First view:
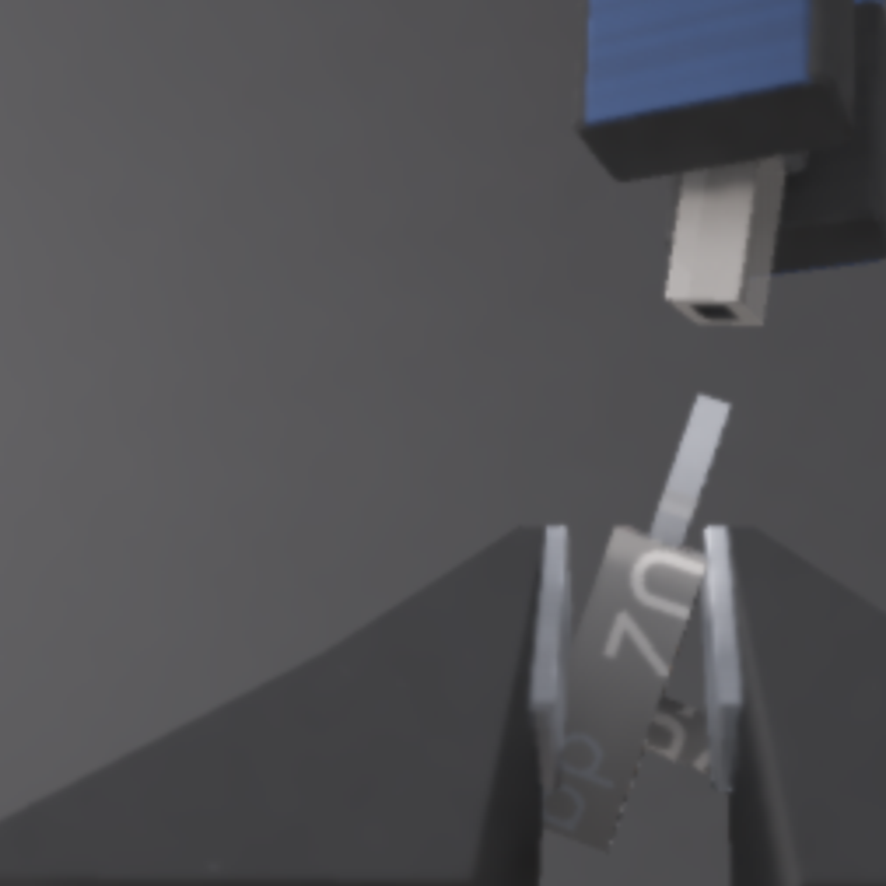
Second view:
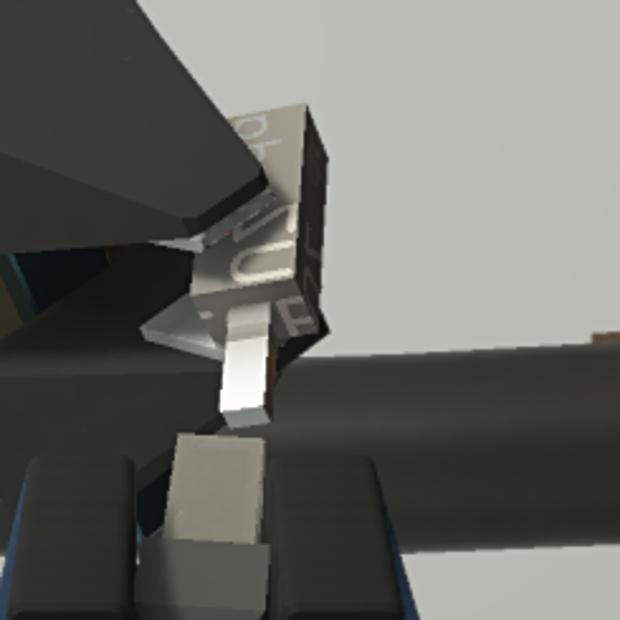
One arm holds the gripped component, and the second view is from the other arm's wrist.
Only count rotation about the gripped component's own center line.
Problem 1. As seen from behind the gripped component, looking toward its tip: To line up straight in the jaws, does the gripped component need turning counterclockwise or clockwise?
Clockwise

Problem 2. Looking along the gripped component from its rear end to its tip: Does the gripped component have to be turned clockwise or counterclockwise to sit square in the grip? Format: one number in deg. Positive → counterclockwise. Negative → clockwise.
-5.8

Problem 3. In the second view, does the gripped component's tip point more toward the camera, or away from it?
Toward
